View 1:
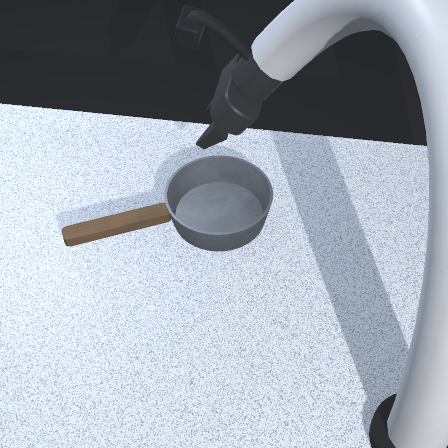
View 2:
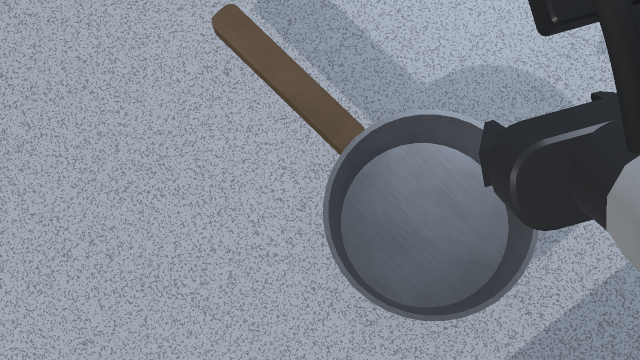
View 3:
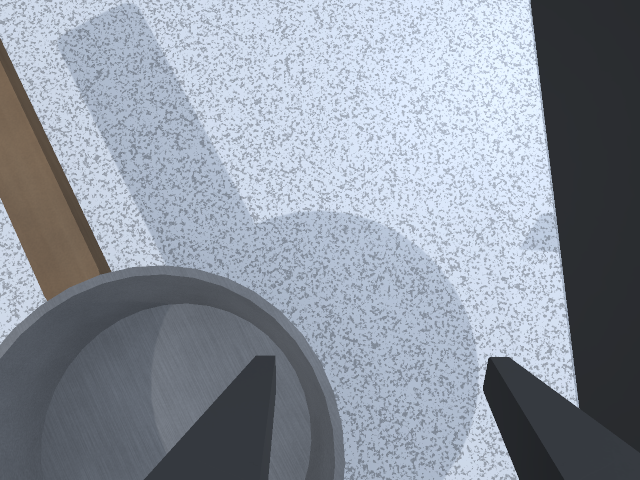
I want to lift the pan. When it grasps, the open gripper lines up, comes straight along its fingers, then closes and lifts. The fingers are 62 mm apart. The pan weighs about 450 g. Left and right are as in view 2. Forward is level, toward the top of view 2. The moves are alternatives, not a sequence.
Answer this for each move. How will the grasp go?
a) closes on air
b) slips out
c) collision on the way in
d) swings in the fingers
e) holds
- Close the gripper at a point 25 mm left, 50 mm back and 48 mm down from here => d
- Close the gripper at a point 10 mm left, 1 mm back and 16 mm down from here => a
